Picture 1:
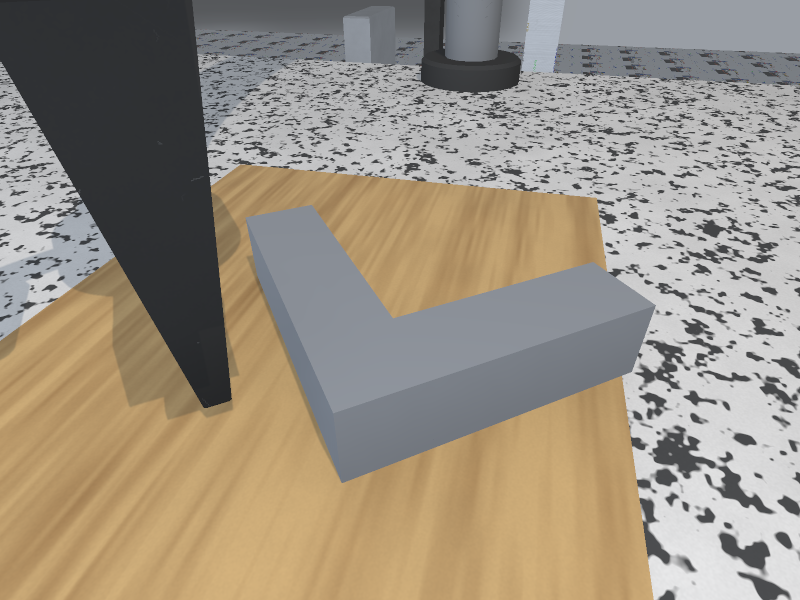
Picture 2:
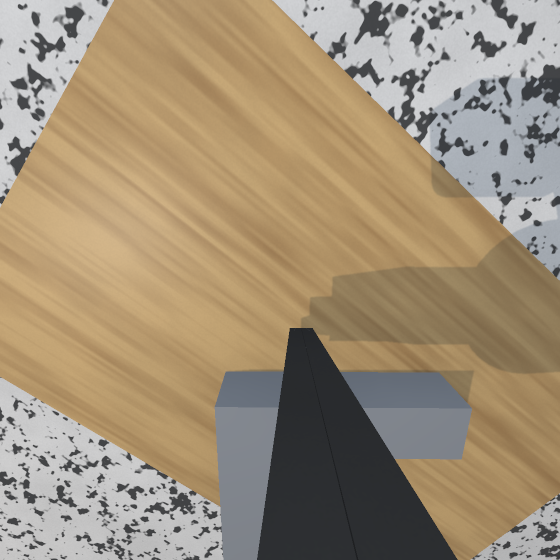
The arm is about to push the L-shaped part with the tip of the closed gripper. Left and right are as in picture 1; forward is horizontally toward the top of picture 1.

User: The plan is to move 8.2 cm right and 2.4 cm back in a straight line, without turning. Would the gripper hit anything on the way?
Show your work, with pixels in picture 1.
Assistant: Path of the gripper's tip: (216, 394) to (532, 469)
Height above the table: 0.8 cm to 0.8 cm
After 2.5 cm, a finger hits the L-shaped part at (318, 375).
Answer: Yes
